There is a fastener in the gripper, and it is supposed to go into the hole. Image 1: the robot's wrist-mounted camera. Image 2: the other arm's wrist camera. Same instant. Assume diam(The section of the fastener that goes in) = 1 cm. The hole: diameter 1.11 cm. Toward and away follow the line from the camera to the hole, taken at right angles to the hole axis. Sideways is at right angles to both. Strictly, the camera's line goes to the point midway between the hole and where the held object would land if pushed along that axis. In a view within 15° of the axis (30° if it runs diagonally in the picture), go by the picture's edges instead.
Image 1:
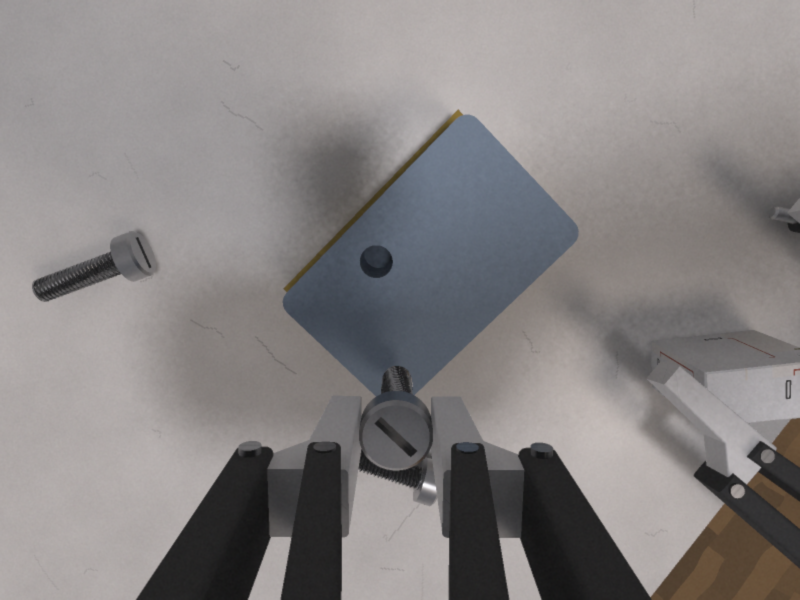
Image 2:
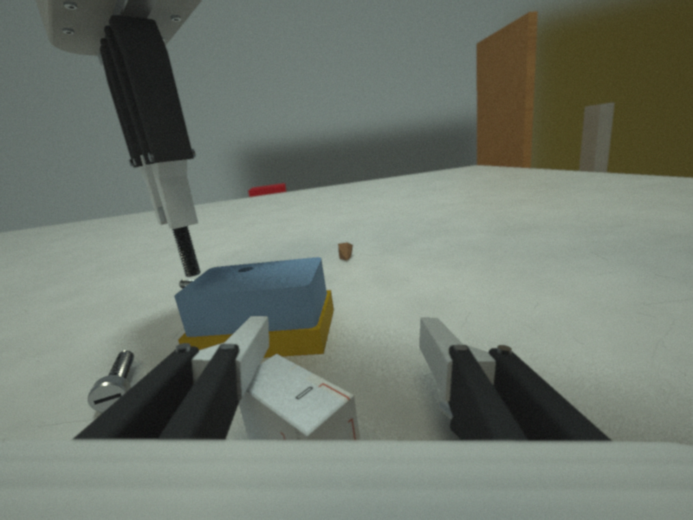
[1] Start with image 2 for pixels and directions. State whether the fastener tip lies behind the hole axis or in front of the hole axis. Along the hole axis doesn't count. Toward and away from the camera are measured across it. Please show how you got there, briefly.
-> Tip at (193, 274), hole at (245, 269)
Gap along the axis ≈ 10.3 mm
Pushed straight in, it lands at (197, 289)
Its miss has a component of 7.6 px toward the viewer
Scale that way ≈ 0.43 px/mm
Offset = 7.6 / 0.43 = 17.7 mm
Final answer: in front
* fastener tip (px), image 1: (397, 379)
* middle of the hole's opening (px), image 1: (376, 261)
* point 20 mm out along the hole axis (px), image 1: (373, 269)
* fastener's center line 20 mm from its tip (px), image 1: (396, 400)
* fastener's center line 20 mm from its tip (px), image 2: (184, 245)
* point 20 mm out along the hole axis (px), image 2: (239, 243)
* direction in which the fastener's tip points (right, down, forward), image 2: [0.13, 0.94, 0.31]
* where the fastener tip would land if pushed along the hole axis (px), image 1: (397, 369)
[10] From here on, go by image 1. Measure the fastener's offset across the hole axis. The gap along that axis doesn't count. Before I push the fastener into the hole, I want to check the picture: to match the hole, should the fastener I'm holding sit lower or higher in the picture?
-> higher
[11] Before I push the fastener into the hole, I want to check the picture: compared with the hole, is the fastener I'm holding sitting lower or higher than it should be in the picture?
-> lower
